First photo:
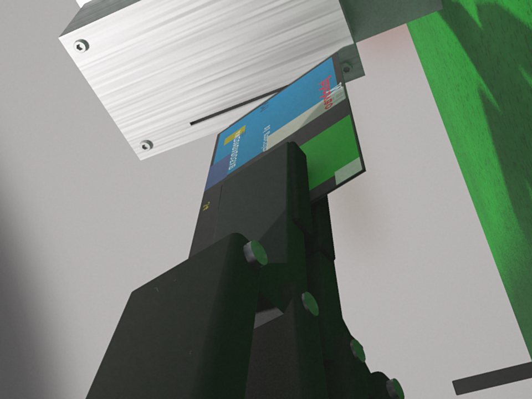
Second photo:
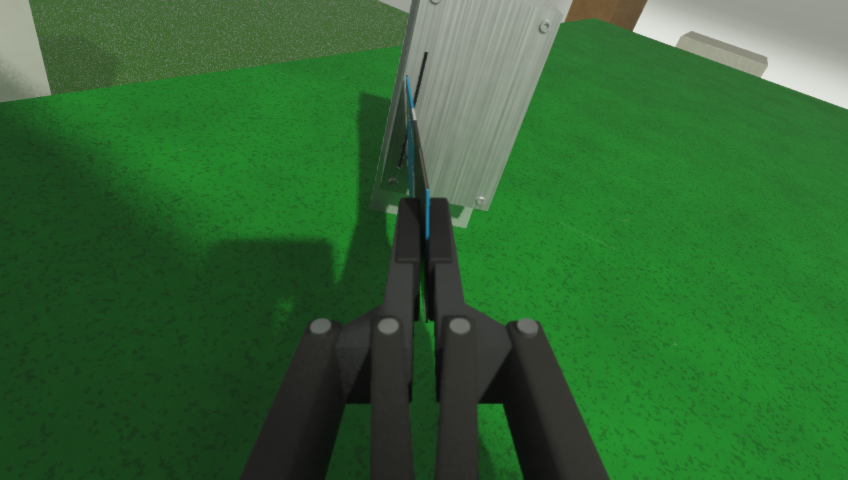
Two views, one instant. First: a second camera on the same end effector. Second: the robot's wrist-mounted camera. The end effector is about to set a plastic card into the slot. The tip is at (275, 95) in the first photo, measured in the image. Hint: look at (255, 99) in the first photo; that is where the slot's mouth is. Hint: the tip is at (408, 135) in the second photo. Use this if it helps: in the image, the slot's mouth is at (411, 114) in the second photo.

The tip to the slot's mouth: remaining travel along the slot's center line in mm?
3.7 mm
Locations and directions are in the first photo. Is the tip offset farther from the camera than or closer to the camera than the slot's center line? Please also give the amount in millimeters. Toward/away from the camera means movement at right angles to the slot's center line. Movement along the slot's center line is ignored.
3.7 mm closer
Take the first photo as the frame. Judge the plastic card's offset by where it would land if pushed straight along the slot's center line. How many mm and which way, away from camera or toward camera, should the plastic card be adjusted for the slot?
3.7 mm away from the camera.
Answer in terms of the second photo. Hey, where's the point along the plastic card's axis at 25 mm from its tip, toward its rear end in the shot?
(412, 163)
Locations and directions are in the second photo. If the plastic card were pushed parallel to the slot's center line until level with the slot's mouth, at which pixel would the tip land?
(408, 131)
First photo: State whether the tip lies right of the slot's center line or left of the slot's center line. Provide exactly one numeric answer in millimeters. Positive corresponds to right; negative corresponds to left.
7.4
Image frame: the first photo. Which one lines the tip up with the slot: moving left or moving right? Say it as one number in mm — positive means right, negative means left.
-7.4
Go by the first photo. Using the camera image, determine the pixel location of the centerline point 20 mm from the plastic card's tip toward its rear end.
(274, 117)
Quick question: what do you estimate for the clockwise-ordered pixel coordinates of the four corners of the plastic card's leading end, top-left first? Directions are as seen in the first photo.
(220, 132), (333, 53), (334, 55), (221, 133)
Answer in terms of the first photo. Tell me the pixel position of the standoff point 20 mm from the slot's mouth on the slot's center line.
(254, 126)
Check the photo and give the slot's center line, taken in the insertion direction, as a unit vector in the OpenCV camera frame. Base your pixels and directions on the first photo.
[0.00, -0.60, 0.80]
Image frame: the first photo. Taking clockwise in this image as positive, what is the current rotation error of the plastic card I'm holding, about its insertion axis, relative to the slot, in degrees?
-13.6°
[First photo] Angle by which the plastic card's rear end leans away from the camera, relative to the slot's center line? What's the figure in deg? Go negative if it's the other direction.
-5.6
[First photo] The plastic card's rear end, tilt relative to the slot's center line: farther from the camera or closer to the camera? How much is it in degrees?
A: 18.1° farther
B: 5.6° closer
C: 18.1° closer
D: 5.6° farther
B
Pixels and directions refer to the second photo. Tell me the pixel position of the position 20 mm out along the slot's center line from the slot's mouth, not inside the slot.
(410, 133)
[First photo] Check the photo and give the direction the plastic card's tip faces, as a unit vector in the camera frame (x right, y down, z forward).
[0.02, -0.52, 0.85]
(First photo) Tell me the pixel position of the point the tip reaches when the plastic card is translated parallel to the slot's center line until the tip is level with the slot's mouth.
(275, 90)
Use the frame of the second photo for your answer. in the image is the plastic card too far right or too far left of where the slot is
too far left
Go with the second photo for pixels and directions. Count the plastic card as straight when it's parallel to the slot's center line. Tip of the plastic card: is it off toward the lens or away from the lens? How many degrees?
Toward the lens, 2.0°
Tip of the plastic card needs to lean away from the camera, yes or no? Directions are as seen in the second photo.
Yes
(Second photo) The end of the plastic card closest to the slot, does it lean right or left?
It leans left.
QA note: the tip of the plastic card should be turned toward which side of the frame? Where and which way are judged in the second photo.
Right
